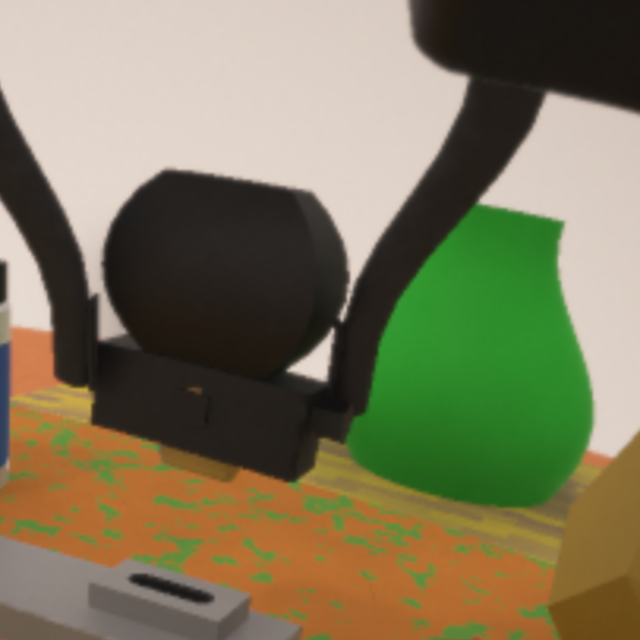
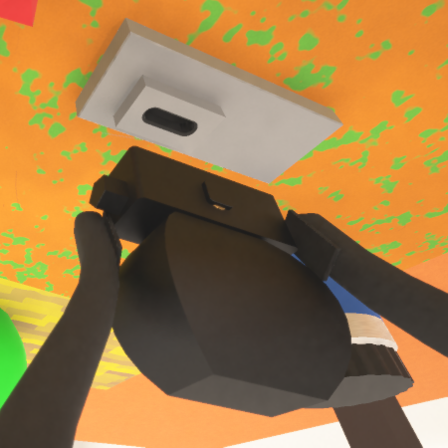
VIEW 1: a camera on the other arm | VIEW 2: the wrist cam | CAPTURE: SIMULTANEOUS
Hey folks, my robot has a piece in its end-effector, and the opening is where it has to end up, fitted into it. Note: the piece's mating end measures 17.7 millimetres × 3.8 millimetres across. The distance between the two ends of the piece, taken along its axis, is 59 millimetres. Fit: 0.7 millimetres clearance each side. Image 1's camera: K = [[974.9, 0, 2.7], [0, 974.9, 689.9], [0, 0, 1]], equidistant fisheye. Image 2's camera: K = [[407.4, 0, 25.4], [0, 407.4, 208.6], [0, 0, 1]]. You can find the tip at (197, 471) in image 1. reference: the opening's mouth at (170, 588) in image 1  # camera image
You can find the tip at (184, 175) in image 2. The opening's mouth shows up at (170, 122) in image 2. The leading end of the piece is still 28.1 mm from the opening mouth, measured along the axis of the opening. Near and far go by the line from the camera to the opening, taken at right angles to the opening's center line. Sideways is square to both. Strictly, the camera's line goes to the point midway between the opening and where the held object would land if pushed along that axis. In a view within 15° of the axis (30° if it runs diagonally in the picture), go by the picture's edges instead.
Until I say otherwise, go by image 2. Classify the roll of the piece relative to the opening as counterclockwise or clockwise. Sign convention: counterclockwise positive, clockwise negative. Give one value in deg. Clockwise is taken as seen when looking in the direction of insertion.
2
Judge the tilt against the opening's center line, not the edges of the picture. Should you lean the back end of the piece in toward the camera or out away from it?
away
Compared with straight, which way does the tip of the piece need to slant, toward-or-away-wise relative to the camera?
Toward the camera
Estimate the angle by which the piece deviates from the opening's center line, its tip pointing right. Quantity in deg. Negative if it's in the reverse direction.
2
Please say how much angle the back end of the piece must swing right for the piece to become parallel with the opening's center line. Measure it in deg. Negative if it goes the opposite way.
2
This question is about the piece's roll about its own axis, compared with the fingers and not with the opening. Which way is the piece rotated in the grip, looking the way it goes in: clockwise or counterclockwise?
clockwise
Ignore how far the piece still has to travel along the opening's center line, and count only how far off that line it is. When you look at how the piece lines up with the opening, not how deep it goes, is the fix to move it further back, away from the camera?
Yes
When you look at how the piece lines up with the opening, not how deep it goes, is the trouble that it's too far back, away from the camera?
No
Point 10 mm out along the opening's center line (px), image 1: (174, 545)
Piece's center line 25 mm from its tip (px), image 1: (215, 351)
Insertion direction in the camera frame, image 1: [-0.02, 0.86, 0.51]
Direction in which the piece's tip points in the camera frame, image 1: [-0.07, 0.84, 0.54]
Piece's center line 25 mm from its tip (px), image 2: (204, 247)
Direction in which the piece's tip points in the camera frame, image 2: [0.07, -0.75, 0.66]
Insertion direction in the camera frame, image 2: [0.00, -0.77, 0.64]
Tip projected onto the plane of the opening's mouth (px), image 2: (163, 113)
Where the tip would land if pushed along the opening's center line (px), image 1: (184, 596)
